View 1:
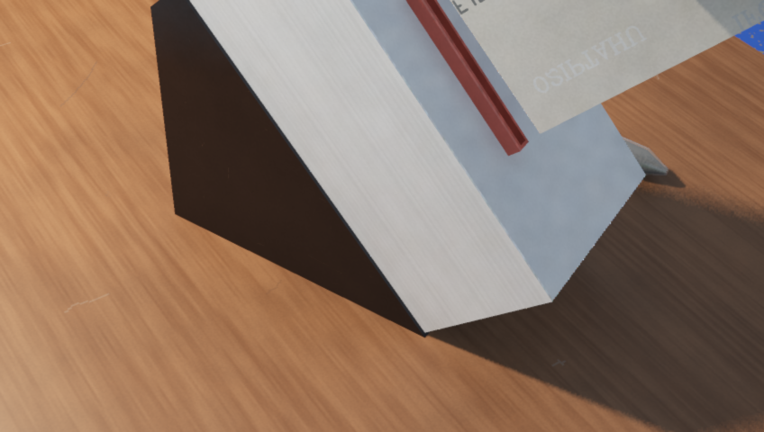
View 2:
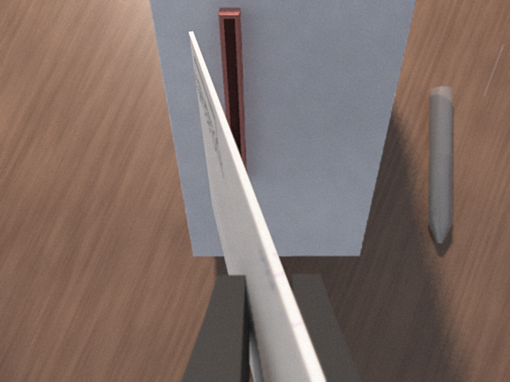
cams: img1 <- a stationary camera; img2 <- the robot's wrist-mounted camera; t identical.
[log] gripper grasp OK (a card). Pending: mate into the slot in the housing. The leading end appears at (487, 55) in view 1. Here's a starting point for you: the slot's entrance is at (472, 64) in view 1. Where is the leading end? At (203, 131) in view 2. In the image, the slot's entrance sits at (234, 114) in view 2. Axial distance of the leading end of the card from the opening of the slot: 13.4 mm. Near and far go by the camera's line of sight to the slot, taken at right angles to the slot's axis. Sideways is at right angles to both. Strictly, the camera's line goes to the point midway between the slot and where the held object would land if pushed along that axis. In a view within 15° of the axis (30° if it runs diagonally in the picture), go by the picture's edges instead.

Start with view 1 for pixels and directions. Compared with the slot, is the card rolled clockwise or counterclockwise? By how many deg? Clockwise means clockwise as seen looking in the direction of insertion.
counterclockwise, 1°
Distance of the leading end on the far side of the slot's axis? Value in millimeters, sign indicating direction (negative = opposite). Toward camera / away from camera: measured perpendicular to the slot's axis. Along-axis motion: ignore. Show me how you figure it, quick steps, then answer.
View 1: leading end at (487, 55), slot at (472, 64)
View 2: leading end at (203, 131), slot at (234, 114)
Let g be the gap along the axis, d the offset away from view 1's camera, and s the offset downward in view 1
s ≈ -0.4 mm
In view 1 it looks 5.0 mm out along the axis: 0.76 g + 0.65 d = 5.0
In view 2 it looks -7.9 mm across the axis (right is positive): 1.0 d - 0.07 s = -7.9
Solving: g = 13.4 mm, d = -7.9 mm
=> -7.9
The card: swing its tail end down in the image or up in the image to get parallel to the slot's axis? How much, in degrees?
down, 4°
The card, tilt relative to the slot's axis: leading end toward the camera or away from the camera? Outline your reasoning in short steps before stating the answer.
If it were straight, the card would be seen about 50° from end-on
It's seen about 64° from end-on
Its tail end leans 64 - 50 = 14° away from the camera, so its leading end points toward the camera
=> toward
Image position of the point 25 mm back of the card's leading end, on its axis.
(561, 13)
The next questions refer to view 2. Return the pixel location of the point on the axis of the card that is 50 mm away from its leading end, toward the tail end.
(240, 266)
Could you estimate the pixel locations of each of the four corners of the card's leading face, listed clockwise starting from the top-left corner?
(189, 37), (193, 37), (214, 202), (211, 202)
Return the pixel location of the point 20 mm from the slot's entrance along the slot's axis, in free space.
(230, 151)
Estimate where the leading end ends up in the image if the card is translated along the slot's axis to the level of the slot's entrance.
(208, 108)
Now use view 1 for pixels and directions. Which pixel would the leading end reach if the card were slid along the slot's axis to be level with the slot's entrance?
(455, 71)
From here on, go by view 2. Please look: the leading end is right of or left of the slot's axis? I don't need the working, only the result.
left
